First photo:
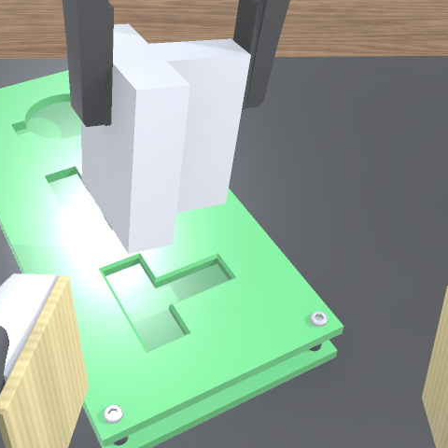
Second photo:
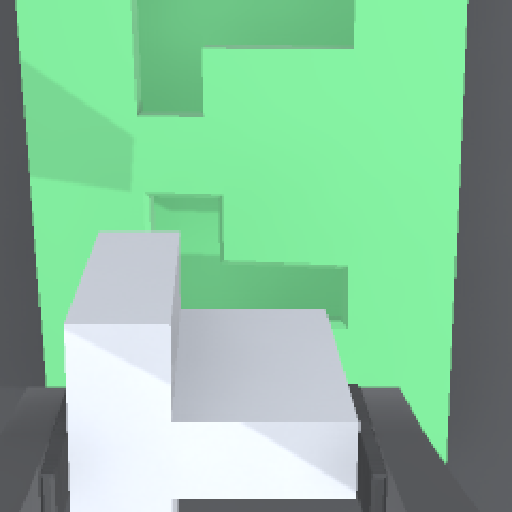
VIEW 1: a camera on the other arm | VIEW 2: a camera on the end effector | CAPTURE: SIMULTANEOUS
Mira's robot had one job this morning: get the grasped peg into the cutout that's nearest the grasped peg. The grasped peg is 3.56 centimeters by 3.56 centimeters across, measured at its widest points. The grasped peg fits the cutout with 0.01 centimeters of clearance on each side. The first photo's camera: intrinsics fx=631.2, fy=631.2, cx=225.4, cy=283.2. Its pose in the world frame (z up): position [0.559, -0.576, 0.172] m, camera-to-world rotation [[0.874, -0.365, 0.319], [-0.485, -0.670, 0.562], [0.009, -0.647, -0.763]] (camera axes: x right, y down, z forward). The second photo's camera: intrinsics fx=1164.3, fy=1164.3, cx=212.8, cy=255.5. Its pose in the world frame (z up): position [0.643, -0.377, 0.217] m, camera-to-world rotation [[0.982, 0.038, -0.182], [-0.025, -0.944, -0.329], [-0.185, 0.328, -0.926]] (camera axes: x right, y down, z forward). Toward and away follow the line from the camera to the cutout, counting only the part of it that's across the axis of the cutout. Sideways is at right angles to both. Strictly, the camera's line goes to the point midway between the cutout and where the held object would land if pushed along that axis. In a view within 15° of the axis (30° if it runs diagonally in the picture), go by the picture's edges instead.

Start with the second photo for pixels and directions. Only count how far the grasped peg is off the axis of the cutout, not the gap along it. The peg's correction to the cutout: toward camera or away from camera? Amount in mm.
Away from camera, 3.9 mm.
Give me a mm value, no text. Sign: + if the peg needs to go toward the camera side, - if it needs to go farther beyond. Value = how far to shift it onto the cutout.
-3.9
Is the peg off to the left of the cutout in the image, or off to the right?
It's off to the left.
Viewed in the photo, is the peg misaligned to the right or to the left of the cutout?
Left
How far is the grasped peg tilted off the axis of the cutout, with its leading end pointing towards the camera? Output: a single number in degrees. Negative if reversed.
-8
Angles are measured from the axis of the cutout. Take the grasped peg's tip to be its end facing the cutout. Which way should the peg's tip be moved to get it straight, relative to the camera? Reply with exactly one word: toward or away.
toward
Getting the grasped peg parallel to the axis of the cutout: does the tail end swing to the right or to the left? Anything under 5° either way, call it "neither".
Left
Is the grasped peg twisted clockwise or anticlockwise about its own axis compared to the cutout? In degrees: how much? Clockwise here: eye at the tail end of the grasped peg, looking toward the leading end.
1° clockwise
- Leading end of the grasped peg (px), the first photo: [163, 204]
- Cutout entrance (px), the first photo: [175, 286]
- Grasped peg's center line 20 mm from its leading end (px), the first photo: [168, 141]
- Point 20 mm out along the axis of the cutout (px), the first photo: [172, 242]
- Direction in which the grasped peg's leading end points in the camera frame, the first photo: [-0.14, 0.74, 0.65]
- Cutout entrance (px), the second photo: [245, 293]
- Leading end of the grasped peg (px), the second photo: [213, 339]
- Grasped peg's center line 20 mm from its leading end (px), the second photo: [213, 386]
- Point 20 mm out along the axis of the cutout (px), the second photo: [227, 334]
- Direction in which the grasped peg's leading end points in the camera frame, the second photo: [0.00, -0.27, 0.96]
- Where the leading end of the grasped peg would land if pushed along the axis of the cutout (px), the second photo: [245, 271]
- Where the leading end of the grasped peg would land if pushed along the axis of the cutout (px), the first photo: [169, 277]
